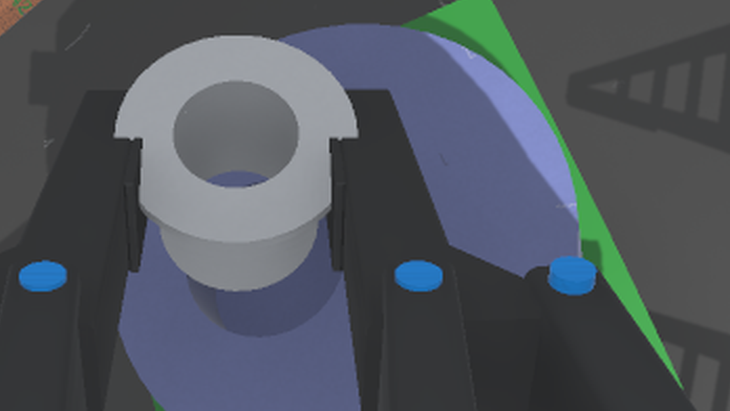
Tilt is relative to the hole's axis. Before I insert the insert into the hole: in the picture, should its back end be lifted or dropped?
Dropped
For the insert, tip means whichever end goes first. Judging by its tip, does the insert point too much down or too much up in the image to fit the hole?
down
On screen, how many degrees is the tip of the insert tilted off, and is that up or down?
6°, down
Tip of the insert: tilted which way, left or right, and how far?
17° to the left
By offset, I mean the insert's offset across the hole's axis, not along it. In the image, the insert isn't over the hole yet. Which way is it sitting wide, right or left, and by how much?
Right, 1.3 mm
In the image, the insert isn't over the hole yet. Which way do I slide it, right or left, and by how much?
Left, 1.3 mm
